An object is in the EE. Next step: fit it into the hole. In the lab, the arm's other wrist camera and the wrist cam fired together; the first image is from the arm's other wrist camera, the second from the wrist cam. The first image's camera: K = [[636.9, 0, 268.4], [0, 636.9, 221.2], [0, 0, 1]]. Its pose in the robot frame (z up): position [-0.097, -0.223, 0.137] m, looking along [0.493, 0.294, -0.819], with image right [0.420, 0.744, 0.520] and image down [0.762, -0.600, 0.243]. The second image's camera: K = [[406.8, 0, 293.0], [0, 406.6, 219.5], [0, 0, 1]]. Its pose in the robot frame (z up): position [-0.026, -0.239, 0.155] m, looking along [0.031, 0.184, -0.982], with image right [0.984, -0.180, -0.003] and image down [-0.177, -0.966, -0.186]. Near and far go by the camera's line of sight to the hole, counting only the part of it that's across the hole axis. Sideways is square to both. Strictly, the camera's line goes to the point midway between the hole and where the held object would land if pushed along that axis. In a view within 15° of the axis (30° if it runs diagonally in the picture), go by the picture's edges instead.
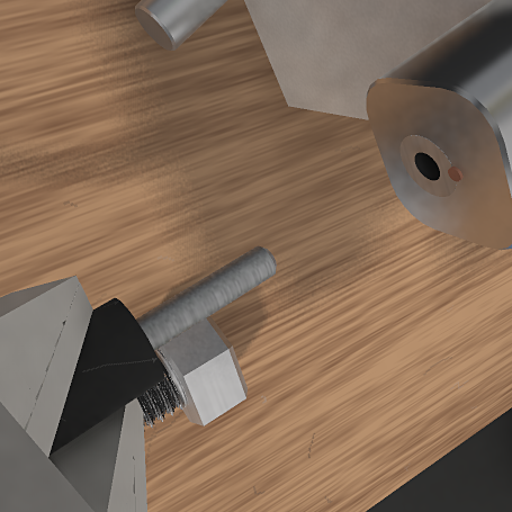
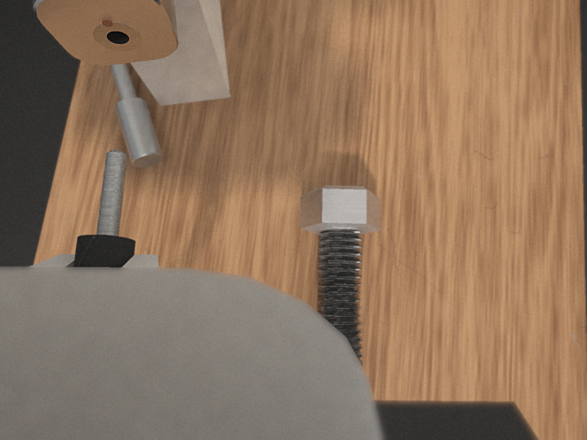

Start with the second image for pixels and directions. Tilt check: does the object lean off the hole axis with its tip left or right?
right

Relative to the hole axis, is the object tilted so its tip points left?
no

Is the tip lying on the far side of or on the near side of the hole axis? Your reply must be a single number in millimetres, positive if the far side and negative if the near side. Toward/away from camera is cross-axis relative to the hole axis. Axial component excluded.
2.6

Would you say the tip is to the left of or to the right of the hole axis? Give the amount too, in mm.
left, 1.3 mm

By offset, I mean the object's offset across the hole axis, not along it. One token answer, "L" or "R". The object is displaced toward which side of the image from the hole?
L
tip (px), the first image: [269, 258]
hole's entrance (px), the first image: [427, 166]
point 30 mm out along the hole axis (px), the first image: [249, 304]
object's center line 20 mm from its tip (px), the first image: [121, 349]
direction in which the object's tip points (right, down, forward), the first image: [0.78, -0.46, 0.42]
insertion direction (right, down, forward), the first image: [0.76, -0.56, 0.32]
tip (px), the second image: [117, 152]
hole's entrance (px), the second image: [118, 37]
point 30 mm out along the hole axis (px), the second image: [125, 173]
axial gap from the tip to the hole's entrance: 24.6 mm
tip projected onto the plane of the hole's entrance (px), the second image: [111, 44]
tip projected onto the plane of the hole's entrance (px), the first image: [412, 149]

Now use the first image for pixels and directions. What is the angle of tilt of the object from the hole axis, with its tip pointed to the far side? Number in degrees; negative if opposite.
7

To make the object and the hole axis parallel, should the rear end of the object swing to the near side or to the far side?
far side
